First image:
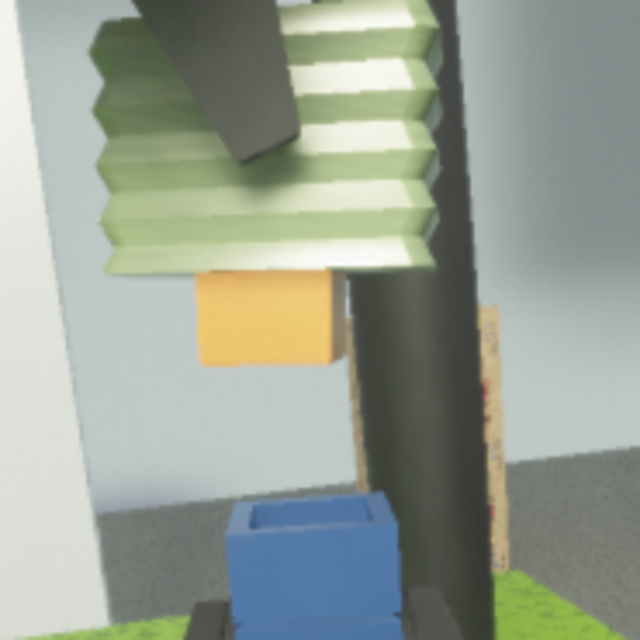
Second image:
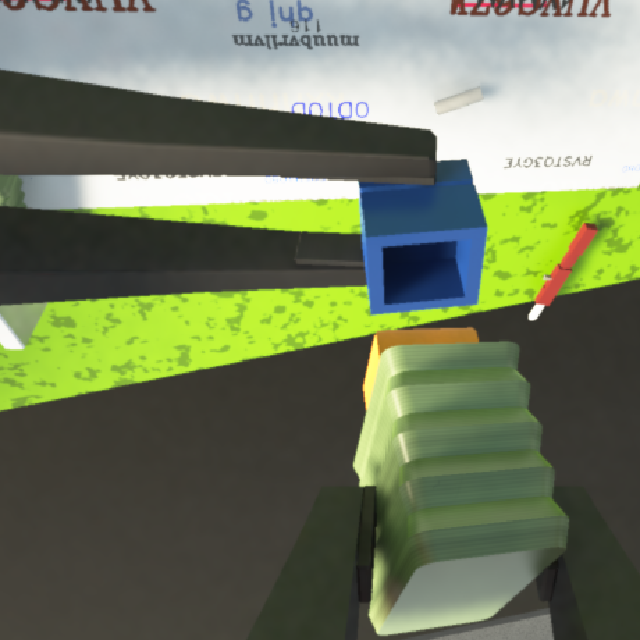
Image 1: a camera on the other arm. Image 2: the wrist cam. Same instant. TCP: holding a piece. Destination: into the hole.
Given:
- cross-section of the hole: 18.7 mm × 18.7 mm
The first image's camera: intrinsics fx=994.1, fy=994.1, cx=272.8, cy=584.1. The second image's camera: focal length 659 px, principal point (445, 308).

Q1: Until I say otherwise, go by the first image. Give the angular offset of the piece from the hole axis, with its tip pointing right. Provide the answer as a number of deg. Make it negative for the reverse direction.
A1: -3
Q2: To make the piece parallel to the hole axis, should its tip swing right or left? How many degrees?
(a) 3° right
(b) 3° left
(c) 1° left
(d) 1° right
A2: a
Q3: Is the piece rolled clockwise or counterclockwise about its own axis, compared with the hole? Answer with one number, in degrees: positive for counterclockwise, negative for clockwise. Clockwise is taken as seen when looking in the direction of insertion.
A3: -9
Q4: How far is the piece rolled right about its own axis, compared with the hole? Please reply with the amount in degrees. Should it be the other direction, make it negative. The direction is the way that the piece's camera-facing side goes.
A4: -9
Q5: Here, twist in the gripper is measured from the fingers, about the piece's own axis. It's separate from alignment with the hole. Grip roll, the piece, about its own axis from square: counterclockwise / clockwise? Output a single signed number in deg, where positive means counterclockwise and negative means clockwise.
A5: -10
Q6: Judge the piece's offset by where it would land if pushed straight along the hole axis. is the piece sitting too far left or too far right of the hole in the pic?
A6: too far left
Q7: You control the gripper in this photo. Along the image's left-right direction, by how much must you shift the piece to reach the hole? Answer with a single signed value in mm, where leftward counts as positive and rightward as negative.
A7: -3.5 mm
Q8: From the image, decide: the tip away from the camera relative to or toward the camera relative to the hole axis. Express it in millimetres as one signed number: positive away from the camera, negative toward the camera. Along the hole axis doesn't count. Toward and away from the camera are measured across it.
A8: -5.3
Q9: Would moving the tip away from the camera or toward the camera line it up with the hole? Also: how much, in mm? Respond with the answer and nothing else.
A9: Away, 5.3 mm
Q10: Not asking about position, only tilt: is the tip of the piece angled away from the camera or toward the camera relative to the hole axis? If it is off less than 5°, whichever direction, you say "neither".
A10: neither
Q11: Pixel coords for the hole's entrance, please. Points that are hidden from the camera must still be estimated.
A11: (309, 512)
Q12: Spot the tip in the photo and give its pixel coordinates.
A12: (276, 362)
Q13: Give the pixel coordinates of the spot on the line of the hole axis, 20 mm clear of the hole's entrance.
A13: (301, 383)
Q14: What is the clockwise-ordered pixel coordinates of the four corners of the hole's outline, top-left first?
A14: (253, 504), (365, 496), (373, 520), (248, 529)
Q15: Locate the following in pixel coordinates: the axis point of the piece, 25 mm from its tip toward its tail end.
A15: (272, 179)
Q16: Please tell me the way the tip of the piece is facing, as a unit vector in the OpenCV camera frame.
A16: [0.02, 0.97, 0.26]
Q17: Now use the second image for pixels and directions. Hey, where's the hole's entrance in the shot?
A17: (426, 273)
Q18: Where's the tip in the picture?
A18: (417, 355)
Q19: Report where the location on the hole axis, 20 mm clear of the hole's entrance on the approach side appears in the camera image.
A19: (440, 347)
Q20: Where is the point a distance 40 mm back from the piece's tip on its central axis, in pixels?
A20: (455, 571)
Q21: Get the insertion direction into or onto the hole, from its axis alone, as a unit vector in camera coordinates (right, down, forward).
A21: [-0.16, -0.77, 0.62]
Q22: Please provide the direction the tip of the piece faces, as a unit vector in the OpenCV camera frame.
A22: [-0.18, -0.80, 0.57]
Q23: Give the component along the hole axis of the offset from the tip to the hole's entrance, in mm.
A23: 23.7 mm
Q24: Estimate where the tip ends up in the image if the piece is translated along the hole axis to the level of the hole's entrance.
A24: (401, 265)
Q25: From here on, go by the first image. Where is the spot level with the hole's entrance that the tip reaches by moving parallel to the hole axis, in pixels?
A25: (287, 520)
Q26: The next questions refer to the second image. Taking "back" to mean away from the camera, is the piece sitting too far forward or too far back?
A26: too far forward
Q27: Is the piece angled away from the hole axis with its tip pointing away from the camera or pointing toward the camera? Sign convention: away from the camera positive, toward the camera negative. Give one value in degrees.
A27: -3
